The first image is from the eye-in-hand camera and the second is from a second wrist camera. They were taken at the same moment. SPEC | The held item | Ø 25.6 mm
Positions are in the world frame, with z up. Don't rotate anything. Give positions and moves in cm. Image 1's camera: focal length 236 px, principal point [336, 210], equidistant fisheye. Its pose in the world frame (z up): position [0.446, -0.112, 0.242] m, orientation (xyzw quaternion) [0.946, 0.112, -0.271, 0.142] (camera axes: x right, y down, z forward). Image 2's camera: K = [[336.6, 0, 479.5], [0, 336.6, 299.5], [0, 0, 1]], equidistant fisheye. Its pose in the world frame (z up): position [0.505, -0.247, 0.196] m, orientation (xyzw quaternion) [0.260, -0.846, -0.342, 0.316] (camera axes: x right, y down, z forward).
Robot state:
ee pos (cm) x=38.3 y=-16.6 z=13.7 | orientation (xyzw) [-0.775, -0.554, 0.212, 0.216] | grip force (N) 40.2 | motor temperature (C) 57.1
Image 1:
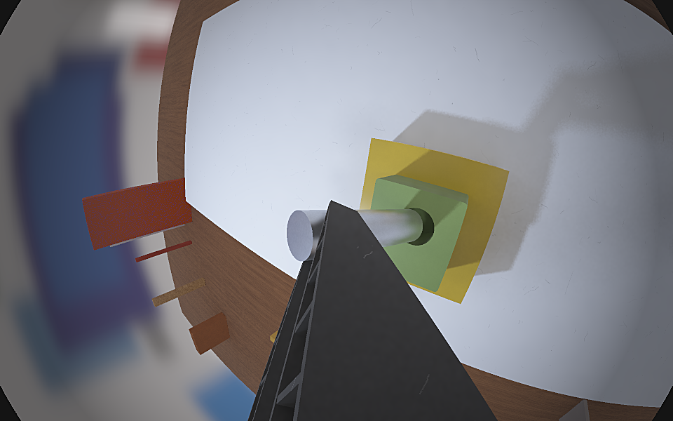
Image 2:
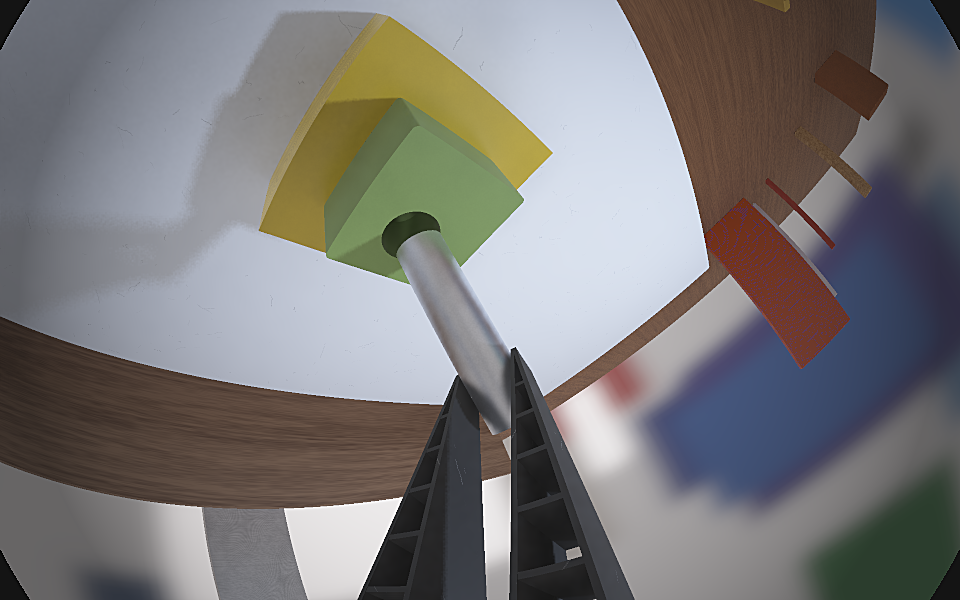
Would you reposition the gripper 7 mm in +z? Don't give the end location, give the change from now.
x=0.0 y=0.0 z=0.7
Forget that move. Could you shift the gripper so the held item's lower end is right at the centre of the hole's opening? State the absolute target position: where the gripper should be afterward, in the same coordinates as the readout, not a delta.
x=38.8 y=-16.7 z=13.2
